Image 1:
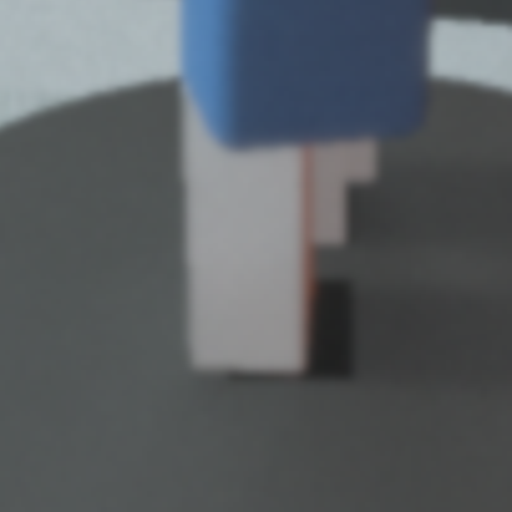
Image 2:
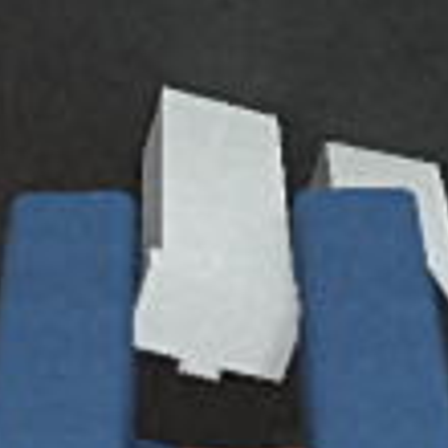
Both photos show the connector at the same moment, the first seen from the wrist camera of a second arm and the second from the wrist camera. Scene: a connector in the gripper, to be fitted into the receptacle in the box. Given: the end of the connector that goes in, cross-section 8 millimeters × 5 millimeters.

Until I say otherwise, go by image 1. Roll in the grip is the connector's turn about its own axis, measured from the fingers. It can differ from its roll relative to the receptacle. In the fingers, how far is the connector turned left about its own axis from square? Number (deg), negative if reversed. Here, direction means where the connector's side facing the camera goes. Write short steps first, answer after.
Across its tip, its midline runs from (199,325) to (307,328)
Square in the fingers, that would run from (200,333) to (306,319)
So it's rolled about 17° left
So: 17
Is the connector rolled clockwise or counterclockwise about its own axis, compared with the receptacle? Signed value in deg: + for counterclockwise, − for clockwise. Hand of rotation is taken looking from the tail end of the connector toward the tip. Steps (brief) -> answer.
Across its tip, its midline runs from (199,325) to (307,328)
Matched to the receptacle, that would run from (199,326) to (307,326)
So it's rolled about 3° clockwise
So: -3
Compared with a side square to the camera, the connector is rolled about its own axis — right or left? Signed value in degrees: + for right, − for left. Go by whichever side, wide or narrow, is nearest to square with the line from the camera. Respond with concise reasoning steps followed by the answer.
Across its tip, its midline runs from (199,325) to (307,328)
Square to the camera, that would run from (199,327) to (307,325)
So it's rolled about 5° left
So: -5
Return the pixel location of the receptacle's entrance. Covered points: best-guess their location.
(292,327)
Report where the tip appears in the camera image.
(253,326)
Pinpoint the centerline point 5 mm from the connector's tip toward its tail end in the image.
(252,233)
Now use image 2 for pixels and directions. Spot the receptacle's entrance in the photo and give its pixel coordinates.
(206,155)
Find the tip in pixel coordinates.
(210,132)
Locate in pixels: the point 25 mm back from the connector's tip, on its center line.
(216,321)
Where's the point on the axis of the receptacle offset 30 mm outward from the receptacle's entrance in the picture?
(213,392)
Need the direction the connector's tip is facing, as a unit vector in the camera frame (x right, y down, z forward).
[-0.04, -0.48, 0.87]
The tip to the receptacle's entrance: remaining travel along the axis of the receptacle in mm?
0.2 mm
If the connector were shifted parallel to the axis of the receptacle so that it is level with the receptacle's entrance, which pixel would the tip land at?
(210,131)
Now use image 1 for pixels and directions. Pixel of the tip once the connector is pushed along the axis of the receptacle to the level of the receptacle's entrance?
(253,329)
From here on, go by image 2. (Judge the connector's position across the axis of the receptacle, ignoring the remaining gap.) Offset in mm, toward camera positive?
1.8 mm
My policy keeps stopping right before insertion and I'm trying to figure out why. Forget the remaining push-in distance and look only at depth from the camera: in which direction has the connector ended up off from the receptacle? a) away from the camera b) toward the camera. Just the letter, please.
b
